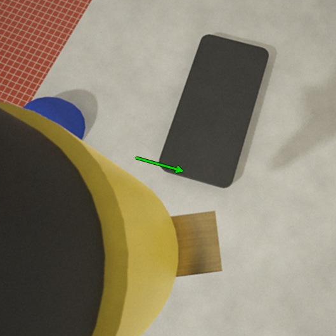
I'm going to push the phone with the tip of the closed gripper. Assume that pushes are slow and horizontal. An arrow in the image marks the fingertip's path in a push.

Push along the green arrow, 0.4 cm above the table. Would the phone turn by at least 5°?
Yes.

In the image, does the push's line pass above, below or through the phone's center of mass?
Below it

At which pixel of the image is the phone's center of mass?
[216, 108]
